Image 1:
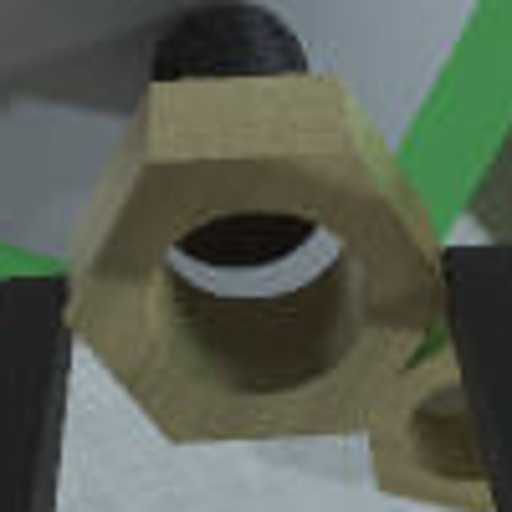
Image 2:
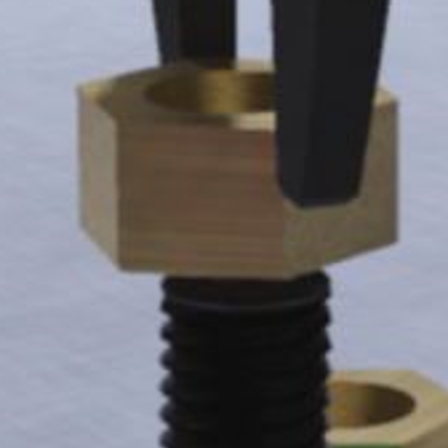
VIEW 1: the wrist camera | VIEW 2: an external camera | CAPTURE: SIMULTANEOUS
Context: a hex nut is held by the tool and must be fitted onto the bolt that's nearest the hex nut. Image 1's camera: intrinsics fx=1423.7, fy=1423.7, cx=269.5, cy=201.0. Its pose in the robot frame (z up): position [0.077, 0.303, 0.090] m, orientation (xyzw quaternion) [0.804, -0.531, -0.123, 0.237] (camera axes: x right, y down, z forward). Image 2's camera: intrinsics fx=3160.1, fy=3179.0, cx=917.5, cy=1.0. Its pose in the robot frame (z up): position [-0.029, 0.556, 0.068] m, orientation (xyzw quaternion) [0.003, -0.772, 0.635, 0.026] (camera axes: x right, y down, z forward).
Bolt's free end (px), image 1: [239, 198]
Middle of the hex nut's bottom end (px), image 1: [251, 215]
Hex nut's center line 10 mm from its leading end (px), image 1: [256, 280]
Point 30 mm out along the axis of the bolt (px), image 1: [255, 424]
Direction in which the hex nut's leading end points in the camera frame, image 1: [-0.05, -0.50, 0.87]
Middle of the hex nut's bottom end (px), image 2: [238, 236]
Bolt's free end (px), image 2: [246, 276]
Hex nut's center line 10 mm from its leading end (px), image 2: [237, 130]
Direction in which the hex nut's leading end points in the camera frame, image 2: [-0.03, 0.98, 0.21]
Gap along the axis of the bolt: 3.6 mm
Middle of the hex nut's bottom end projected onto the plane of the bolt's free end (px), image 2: [238, 274]
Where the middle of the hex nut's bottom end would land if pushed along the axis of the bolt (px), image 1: [249, 193]

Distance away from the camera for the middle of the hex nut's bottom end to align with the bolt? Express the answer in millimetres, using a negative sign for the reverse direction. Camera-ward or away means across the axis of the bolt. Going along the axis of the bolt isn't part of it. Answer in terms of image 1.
+0.4

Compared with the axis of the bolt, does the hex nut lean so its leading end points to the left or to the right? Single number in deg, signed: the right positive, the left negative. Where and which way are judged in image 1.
0

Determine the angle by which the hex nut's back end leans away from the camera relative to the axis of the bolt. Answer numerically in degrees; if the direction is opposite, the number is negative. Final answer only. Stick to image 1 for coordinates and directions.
-1
